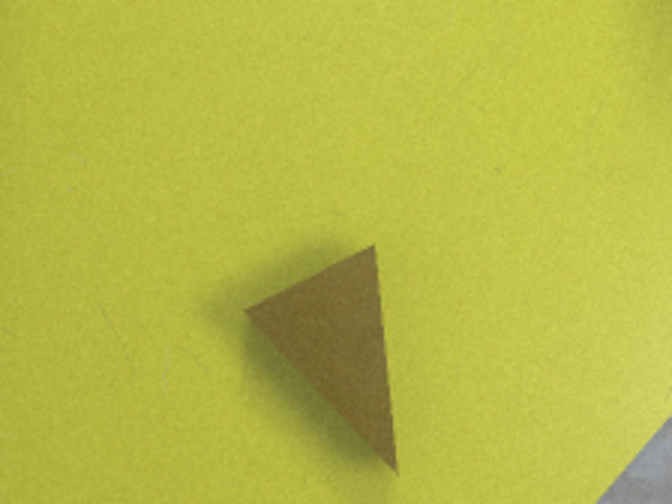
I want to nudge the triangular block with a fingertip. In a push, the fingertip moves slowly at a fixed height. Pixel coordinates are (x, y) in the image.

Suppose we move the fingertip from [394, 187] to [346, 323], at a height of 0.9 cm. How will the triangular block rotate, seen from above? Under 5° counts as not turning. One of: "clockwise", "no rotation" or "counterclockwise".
no rotation
